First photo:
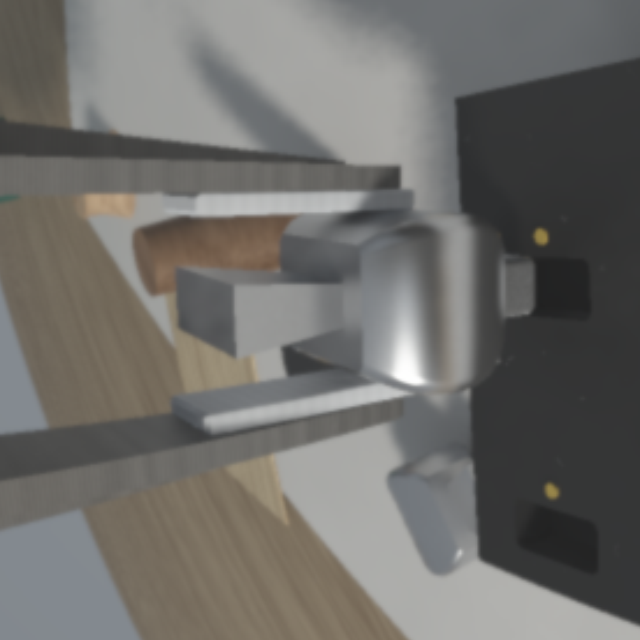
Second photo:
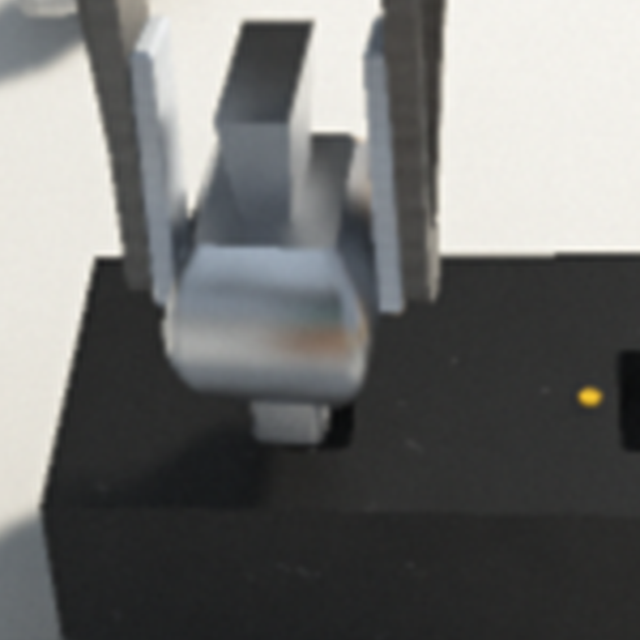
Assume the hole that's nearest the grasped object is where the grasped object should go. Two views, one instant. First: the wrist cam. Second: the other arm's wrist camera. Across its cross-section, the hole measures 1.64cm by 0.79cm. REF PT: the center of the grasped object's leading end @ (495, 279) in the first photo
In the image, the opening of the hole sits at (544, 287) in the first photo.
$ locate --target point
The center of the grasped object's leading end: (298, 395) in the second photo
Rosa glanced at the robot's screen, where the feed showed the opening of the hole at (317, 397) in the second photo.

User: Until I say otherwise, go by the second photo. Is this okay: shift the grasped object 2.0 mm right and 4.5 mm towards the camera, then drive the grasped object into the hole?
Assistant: Not yet. That move goes the wrong way. Roll the grasped object 4° counterclockwise, as seen from its rear end. Move the grasped object 2.0 mm right and 4.5 mm away from the camera. Then guide it straight in.
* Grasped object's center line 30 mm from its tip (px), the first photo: (286, 301)
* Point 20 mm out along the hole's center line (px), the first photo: (417, 304)
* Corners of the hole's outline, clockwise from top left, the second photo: (286, 348), (359, 348), (351, 450), (274, 449)
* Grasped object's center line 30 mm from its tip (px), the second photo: (273, 155)
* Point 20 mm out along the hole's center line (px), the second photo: (302, 244)
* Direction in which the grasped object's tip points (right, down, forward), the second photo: [0.15, 0.86, 0.49]
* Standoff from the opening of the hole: 4.3 mm
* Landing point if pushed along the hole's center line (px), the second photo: (301, 427)
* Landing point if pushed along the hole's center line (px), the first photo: (520, 276)
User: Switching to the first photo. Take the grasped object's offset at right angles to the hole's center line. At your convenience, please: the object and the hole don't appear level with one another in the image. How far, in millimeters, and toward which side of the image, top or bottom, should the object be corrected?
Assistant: Toward the bottom, 1.9 mm
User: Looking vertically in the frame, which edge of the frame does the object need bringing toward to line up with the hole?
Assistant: The bottom edge
